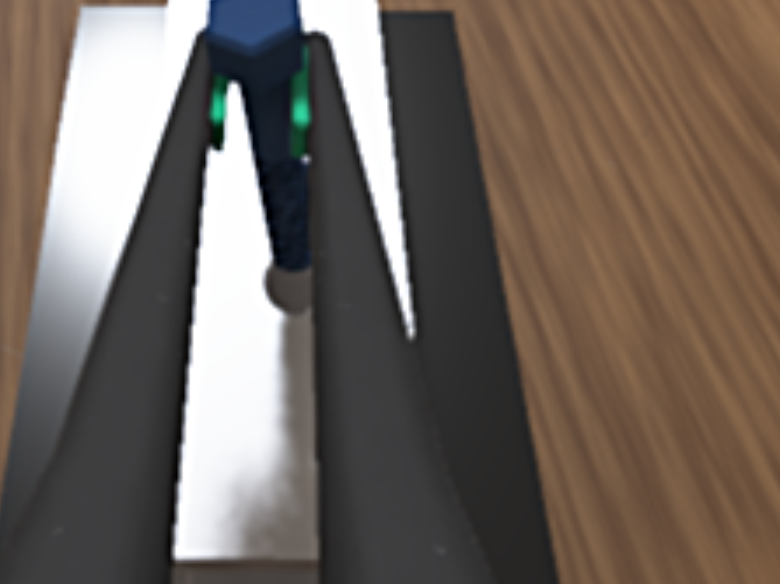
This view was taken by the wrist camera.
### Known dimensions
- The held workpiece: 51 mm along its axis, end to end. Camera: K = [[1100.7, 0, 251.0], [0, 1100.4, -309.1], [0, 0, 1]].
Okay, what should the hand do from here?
Tilt the held workpiece's top 9° right and 3° towards the camera, pivoting on its tip. Then guide it straight in.
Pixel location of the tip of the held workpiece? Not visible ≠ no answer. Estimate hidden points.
(294, 249)
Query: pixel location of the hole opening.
(293, 282)
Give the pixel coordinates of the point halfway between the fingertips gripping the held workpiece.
(262, 39)
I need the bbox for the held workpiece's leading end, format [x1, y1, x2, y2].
[270, 226, 319, 273]
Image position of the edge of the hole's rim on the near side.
(291, 311)
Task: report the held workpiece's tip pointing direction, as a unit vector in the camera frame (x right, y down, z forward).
[0.13, 0.86, 0.50]
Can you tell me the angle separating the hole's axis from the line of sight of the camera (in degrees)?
28°
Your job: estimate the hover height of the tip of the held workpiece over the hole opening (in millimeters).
9.5 mm
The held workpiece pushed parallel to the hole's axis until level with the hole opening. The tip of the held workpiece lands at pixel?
(292, 282)
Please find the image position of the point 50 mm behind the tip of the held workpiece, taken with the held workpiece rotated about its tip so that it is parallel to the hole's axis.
(309, 34)
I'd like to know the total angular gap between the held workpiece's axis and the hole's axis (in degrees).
9°
